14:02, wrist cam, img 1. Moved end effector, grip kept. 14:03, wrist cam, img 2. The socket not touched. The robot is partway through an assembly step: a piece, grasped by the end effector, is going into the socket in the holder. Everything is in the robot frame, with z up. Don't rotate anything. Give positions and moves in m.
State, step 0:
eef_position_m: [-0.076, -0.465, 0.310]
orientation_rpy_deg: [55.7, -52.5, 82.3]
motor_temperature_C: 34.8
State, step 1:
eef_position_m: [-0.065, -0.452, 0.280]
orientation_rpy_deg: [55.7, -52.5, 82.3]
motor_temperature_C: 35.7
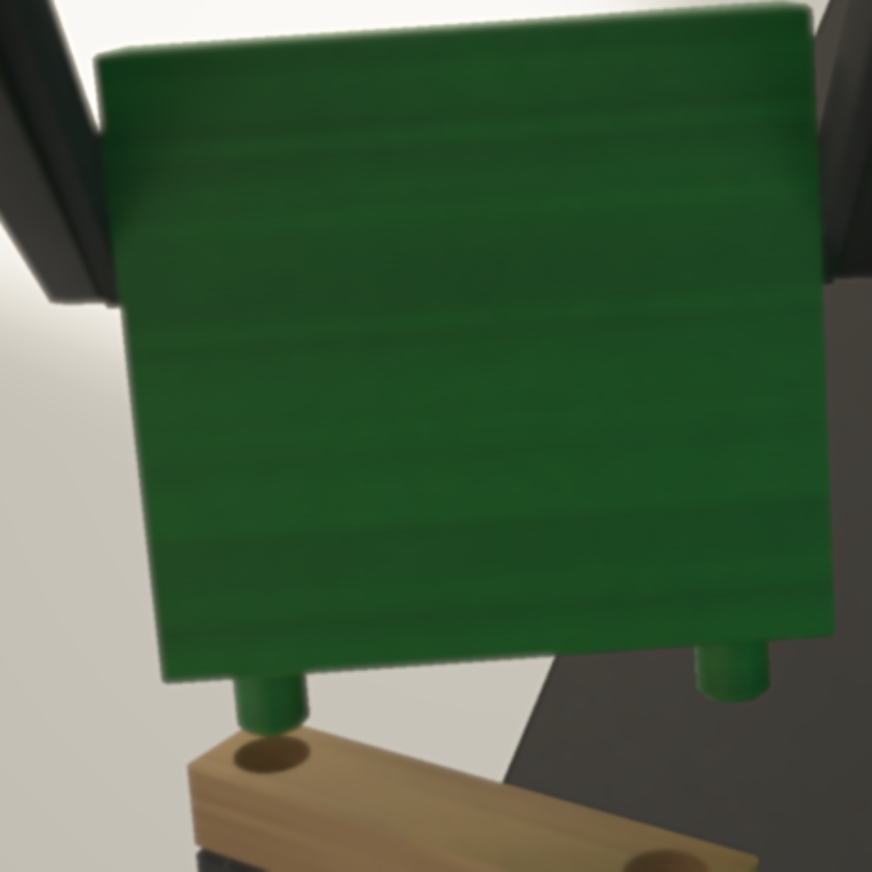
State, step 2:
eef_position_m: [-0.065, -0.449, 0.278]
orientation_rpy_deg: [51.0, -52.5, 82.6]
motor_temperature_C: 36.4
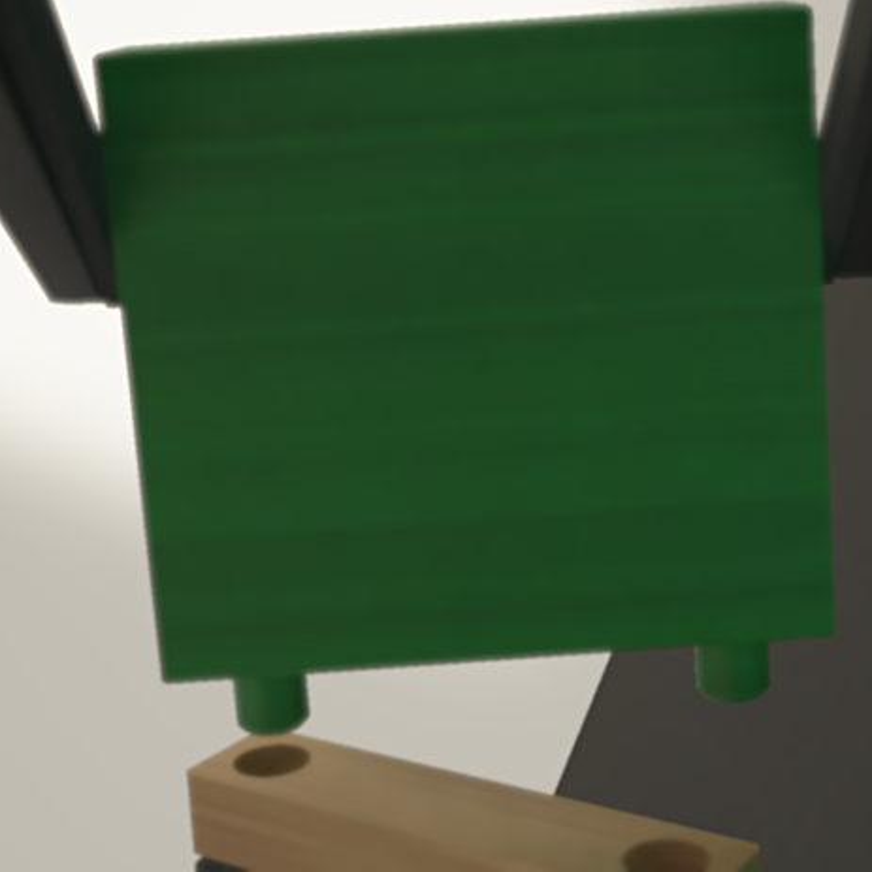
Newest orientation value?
[51.0, -52.5, 82.6]

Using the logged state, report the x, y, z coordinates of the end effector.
[-0.065, -0.449, 0.278]

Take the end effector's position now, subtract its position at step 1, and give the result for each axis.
[0.000, 0.003, -0.002]

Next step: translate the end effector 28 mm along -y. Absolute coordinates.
[-0.065, -0.477, 0.278]
